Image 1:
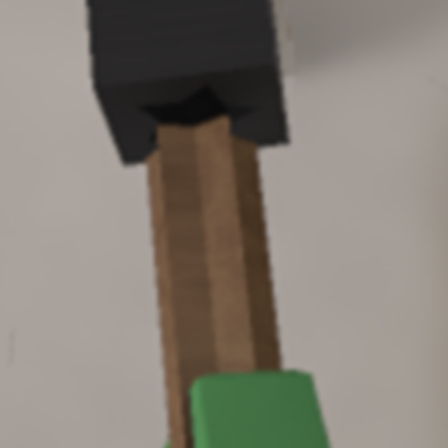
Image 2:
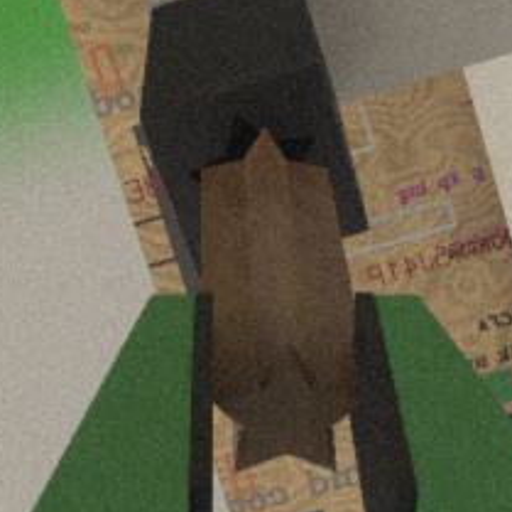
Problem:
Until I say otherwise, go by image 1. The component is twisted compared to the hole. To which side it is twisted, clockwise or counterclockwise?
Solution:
Clockwise
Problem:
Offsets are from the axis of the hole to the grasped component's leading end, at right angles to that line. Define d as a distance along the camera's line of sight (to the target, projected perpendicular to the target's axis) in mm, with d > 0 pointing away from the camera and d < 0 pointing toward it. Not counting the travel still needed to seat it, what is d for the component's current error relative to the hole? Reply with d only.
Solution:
1
